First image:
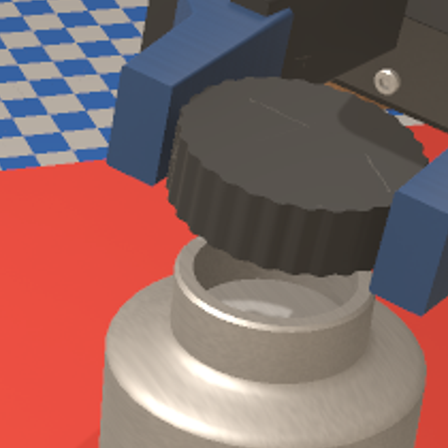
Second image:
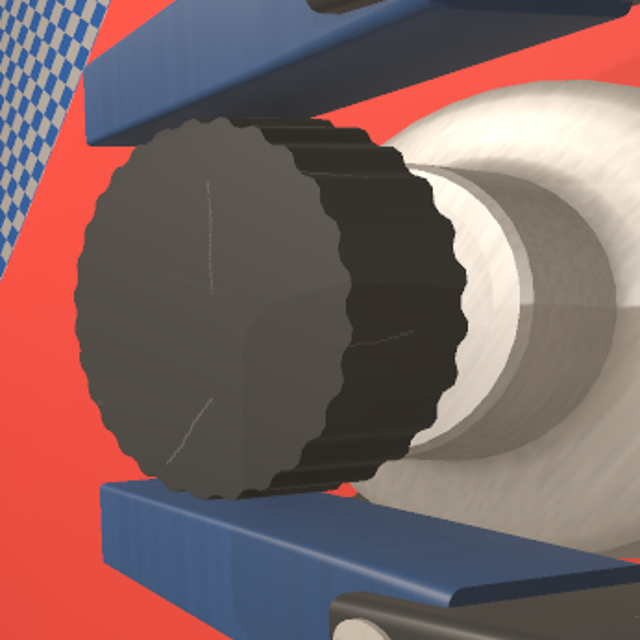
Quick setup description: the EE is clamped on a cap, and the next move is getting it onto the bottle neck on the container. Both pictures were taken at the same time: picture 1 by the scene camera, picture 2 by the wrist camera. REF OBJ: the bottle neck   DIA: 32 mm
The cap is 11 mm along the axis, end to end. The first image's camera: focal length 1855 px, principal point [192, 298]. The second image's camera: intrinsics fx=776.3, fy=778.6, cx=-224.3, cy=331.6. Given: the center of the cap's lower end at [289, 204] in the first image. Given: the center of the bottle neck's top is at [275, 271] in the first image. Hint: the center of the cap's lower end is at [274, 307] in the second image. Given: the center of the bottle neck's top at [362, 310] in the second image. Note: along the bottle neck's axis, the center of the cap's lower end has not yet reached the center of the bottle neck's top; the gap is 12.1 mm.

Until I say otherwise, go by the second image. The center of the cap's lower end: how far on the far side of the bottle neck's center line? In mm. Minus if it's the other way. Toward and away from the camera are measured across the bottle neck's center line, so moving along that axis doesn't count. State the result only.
-0.9

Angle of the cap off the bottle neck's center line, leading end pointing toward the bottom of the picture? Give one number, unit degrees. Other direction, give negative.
-6
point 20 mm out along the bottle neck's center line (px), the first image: [289, 160]
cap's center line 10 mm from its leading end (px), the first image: [302, 148]
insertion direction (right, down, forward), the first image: [-0.08, 0.84, 0.54]
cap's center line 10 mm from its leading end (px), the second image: [192, 310]
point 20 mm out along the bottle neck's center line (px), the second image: [203, 298]
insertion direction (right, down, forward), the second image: [0.98, 0.06, 0.18]
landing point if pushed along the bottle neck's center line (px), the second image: [370, 314]
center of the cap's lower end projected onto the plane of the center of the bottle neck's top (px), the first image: [281, 270]
